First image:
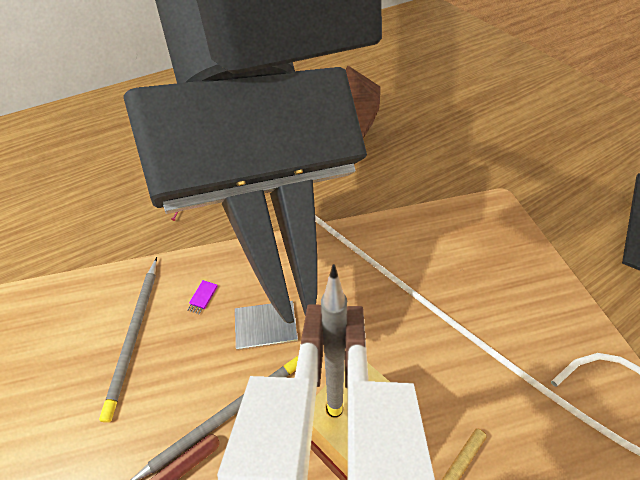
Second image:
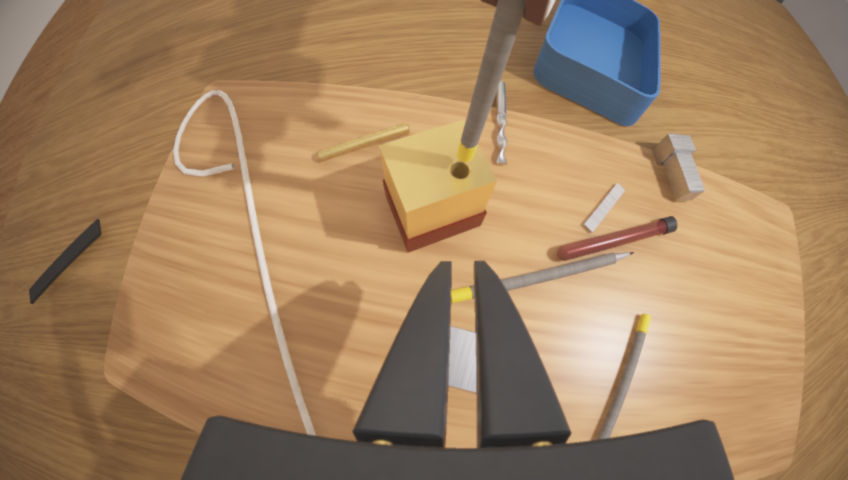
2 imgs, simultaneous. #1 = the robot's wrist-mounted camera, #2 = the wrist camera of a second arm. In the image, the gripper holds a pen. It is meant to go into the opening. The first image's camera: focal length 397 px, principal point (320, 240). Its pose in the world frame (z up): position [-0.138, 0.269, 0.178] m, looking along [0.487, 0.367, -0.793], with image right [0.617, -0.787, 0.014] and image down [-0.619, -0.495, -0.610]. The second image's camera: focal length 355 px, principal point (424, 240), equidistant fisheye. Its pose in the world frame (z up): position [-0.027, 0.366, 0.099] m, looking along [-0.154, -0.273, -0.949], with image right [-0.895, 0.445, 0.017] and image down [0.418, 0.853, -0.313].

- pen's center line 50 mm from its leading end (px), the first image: (334, 376)
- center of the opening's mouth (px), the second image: (459, 169)
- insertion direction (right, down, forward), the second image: [-0.02, 0.31, 0.95]
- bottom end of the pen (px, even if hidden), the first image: (335, 408)
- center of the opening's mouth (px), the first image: (334, 407)

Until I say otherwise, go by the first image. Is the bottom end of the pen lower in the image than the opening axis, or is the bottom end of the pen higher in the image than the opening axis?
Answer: lower

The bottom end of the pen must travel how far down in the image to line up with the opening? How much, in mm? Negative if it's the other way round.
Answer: -2.7
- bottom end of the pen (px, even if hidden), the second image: (464, 156)
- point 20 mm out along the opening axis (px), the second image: (464, 147)

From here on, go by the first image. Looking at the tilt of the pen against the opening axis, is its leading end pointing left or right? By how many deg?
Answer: right, 3°

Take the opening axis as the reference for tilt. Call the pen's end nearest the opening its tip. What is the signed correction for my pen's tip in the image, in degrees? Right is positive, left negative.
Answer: -3°
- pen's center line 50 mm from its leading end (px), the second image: (486, 86)
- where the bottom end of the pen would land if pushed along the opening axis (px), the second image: (462, 165)
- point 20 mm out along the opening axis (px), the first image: (336, 397)
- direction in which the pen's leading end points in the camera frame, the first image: [0.03, 0.61, 0.79]
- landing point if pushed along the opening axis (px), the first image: (334, 413)

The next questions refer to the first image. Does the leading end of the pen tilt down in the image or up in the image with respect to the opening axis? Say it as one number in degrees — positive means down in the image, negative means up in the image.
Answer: 0
